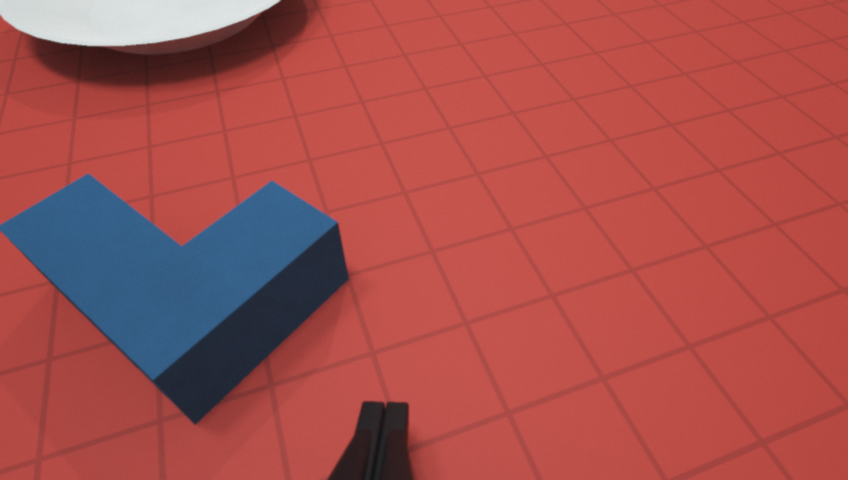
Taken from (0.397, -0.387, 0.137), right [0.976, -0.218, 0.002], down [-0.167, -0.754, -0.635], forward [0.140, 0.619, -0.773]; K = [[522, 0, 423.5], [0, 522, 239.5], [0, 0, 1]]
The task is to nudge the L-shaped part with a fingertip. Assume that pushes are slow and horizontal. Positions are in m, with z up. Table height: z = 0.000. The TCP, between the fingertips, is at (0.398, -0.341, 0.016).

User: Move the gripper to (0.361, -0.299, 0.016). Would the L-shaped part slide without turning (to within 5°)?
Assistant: Yes.

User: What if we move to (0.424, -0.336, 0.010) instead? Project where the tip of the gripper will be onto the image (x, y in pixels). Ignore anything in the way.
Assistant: (482, 388)

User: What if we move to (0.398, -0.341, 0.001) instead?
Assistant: (388, 439)

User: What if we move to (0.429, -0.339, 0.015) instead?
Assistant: (507, 387)
